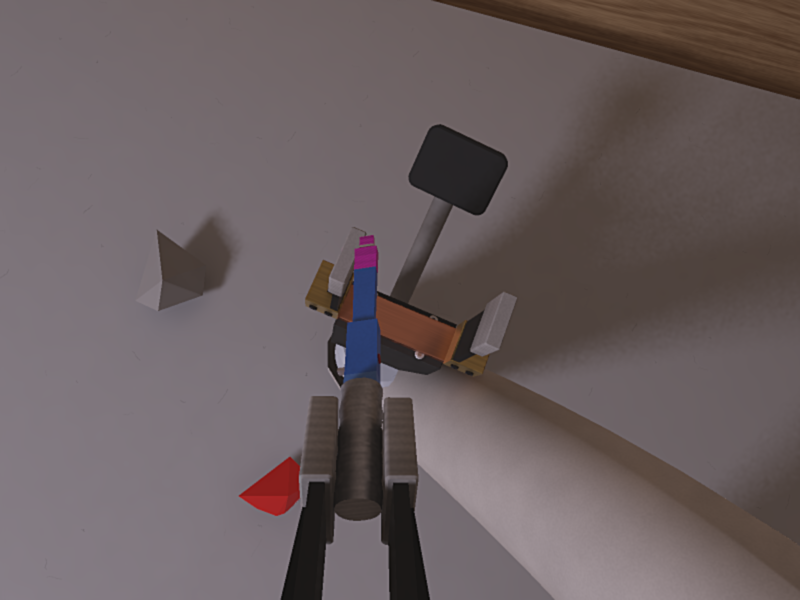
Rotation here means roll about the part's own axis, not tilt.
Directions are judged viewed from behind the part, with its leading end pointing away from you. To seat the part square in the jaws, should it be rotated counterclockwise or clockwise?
Clockwise
